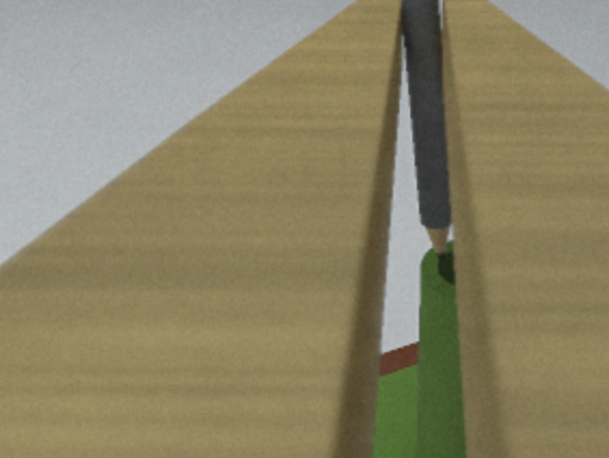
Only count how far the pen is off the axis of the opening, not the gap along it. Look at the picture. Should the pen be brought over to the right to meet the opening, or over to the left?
right

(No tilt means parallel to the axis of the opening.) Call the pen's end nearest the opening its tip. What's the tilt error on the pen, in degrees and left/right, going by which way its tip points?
6° right

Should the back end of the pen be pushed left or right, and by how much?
Right, 6°
